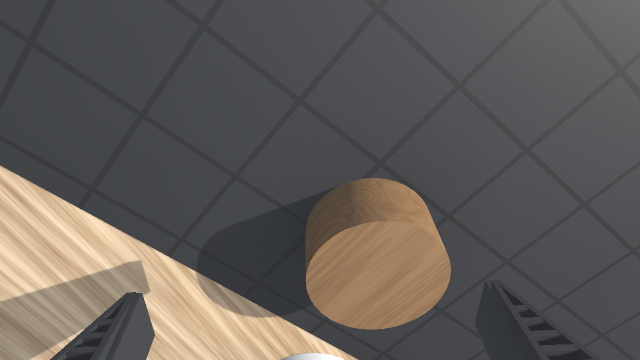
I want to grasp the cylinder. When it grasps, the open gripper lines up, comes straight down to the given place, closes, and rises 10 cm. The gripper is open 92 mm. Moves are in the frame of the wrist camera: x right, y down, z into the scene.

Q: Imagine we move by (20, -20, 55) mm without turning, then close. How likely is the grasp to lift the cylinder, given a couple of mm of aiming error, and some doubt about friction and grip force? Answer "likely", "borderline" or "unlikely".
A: borderline

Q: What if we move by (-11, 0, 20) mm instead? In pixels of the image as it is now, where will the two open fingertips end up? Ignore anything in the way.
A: (140, 294) and (424, 285)

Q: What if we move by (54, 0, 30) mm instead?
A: (338, 286) and (599, 278)

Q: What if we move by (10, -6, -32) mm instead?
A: (139, 331) and (585, 315)
